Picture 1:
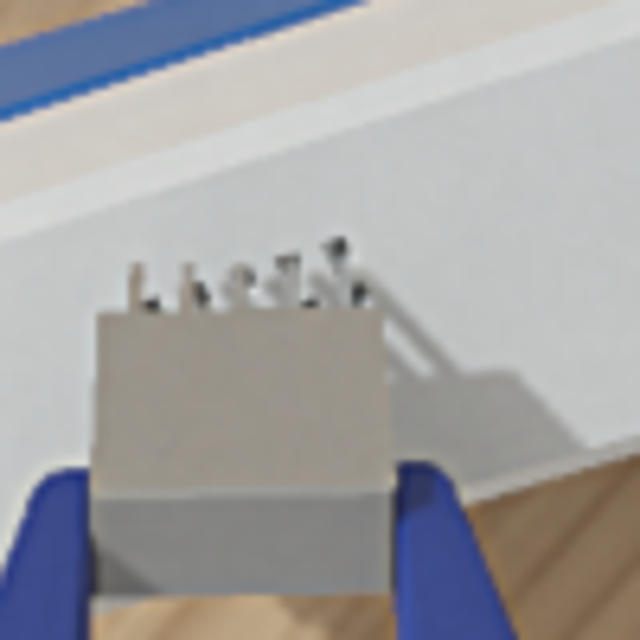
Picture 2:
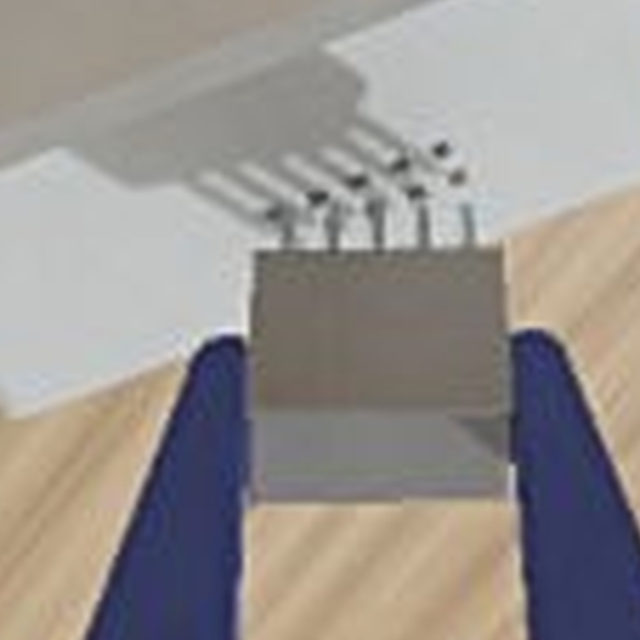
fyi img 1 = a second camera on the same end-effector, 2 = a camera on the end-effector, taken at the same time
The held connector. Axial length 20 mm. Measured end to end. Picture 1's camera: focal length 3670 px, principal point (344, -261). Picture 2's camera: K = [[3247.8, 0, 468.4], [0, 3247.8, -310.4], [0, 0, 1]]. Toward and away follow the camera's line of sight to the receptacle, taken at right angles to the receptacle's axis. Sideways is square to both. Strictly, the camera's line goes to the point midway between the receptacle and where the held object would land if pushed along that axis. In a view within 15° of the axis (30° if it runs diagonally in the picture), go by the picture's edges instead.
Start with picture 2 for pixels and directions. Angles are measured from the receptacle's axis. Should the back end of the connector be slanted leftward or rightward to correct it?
It should be slanted rightward.
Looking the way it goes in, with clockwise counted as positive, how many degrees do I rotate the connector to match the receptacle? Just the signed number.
-21
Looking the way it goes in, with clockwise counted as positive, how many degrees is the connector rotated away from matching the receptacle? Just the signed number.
+21
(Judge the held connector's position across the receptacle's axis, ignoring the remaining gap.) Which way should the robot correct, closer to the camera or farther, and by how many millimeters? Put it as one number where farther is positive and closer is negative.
-1.4 mm
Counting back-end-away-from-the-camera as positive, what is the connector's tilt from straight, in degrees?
-14 degrees
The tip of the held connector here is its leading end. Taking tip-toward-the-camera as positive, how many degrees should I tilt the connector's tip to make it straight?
14 degrees
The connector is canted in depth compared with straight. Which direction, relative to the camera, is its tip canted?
Away from the camera
